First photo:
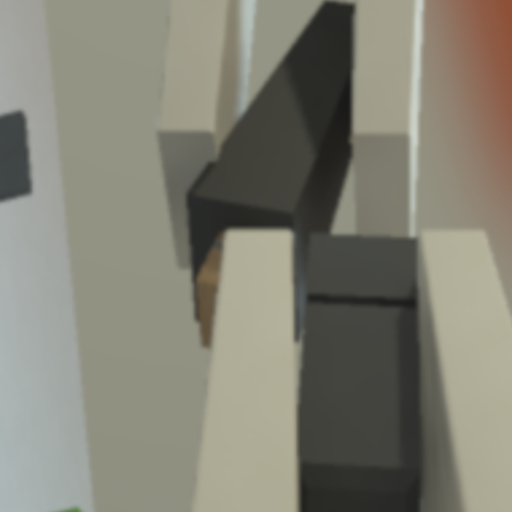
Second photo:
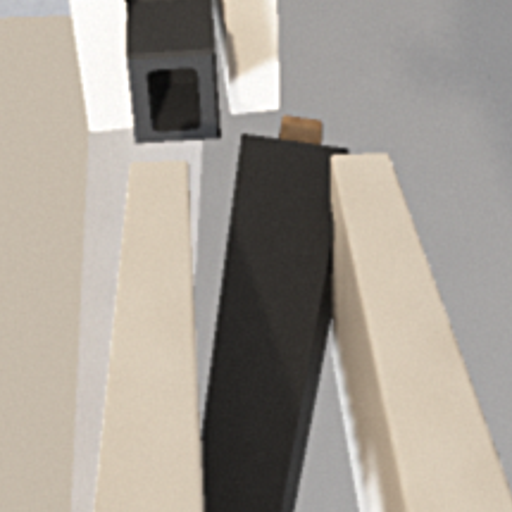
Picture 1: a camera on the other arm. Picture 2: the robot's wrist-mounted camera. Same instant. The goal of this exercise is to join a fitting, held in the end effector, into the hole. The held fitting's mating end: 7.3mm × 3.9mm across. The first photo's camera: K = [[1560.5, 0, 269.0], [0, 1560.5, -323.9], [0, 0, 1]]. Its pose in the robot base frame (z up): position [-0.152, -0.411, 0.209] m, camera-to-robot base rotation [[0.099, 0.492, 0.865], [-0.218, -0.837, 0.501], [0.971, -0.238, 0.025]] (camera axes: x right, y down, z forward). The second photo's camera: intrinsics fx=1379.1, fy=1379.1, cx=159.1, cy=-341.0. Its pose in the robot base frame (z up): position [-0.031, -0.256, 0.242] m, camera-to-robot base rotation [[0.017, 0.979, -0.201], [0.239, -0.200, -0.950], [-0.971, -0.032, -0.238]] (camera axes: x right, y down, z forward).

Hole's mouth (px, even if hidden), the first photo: [363, 291]
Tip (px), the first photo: [219, 318]
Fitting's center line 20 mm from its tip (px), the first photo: [288, 171]
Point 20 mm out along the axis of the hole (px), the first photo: [367, 139]
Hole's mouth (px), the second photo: [174, 100]
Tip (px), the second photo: [302, 143]
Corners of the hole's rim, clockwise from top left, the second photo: [145, 70], [197, 67], [202, 129], [152, 132]
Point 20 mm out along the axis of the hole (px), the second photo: [180, 280]
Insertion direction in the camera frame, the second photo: [-0.01, -0.48, 0.88]
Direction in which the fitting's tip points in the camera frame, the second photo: [0.21, -0.47, 0.85]
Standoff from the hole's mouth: 1.6 mm
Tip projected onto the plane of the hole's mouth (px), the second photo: [300, 130]
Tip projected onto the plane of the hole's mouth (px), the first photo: [217, 333]
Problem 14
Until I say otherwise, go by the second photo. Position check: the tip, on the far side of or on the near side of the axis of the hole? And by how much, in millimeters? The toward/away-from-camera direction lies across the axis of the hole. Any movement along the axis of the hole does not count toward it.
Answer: 5.3 mm to the far side
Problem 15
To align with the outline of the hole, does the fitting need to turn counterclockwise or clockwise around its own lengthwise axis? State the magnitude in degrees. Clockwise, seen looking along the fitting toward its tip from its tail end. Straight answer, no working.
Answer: 2 degrees counterclockwise
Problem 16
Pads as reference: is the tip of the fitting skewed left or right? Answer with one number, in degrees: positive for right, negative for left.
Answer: +13
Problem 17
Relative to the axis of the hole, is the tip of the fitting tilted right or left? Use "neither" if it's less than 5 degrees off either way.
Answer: Right
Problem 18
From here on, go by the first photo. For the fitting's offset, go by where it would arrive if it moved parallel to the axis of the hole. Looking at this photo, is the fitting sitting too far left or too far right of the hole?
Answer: It's sitting too far left.
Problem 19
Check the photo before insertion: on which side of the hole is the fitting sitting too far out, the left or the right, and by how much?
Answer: The left, 11.7 mm
